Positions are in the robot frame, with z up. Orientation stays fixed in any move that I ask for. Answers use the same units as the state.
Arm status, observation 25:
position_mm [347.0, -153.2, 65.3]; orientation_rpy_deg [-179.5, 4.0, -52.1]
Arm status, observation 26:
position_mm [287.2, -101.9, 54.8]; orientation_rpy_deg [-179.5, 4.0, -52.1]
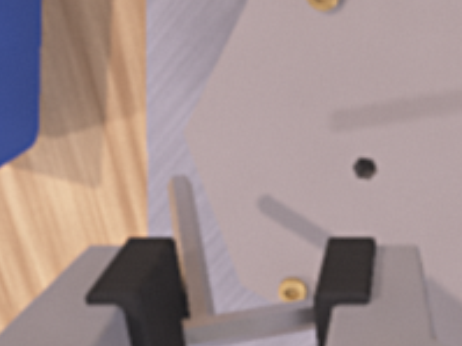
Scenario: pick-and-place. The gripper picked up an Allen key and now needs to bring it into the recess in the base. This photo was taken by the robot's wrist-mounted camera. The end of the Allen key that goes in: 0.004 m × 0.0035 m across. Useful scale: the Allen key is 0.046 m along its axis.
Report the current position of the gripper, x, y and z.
[287.2, -101.9, 54.8]

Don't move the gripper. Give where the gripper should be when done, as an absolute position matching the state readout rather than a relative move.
[287.2, -101.9, 54.8]

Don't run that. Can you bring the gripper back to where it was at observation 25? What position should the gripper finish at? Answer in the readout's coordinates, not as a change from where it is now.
[347.0, -153.2, 65.3]
